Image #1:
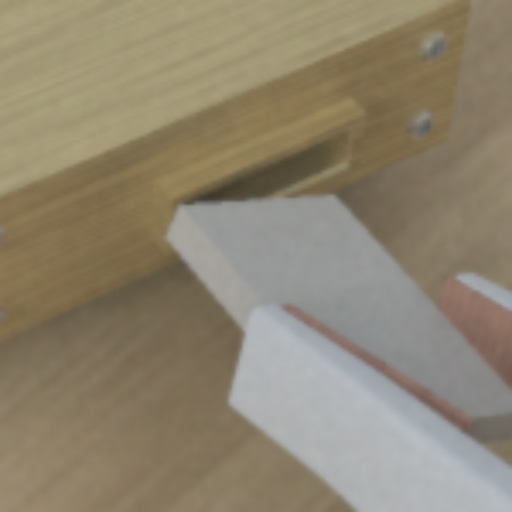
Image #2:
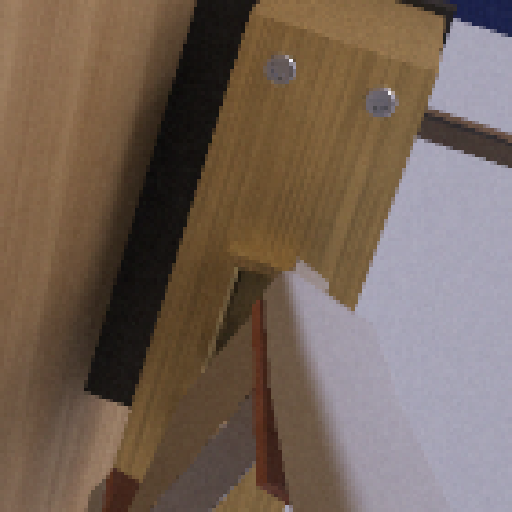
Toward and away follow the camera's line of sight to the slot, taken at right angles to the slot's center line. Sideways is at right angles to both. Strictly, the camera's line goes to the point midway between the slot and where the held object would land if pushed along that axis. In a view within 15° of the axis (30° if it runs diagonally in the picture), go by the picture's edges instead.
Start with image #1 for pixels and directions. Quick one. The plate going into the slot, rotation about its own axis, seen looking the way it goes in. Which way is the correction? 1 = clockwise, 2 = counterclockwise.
2
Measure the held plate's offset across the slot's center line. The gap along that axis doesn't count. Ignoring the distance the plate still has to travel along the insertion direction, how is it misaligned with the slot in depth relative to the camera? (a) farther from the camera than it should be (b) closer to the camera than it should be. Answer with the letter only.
b
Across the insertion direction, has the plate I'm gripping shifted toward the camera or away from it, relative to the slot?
It has shifted toward the camera.
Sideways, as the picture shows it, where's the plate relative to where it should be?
Too far left
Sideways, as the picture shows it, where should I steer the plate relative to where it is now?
Further right
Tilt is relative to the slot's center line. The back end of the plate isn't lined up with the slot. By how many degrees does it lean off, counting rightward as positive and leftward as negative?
-3°
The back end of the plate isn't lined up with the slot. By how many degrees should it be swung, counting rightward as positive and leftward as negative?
+3°
